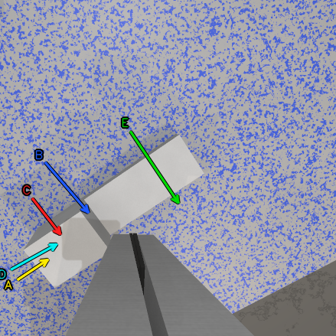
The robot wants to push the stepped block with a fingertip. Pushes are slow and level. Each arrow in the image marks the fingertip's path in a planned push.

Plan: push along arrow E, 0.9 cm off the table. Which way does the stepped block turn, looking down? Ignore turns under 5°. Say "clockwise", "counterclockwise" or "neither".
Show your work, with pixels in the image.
The push goes from [130, 131] to [178, 202].
In the image, it goes mostly down.
The center of mass is at [96, 219].
The push's line passes right of the center of mass.
Pushing down, right of the center of mass, turns it clockwise.
Answer: clockwise
